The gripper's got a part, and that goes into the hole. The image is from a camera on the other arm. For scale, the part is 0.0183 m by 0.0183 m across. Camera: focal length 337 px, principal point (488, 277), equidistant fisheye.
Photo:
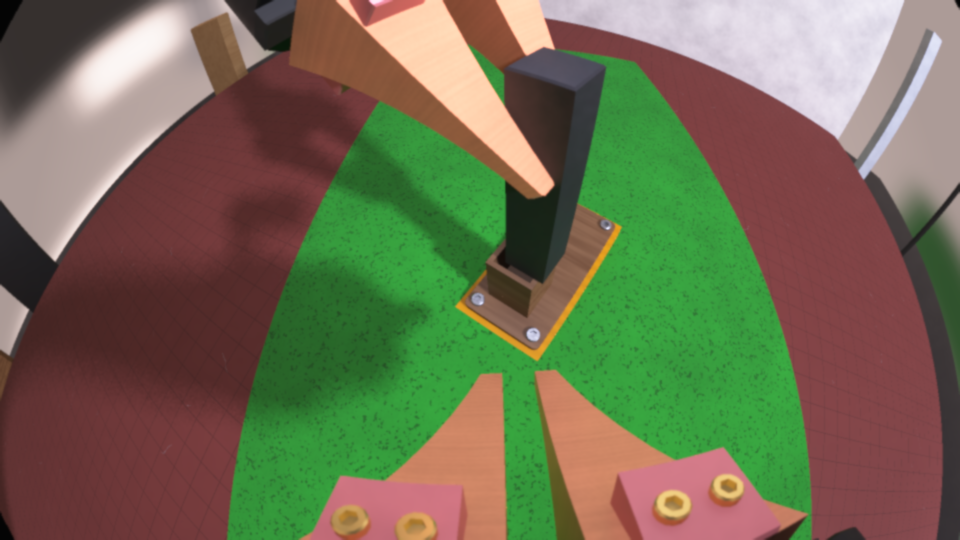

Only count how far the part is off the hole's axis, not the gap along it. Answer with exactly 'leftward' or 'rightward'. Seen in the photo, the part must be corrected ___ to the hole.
leftward
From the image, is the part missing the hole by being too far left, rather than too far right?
No
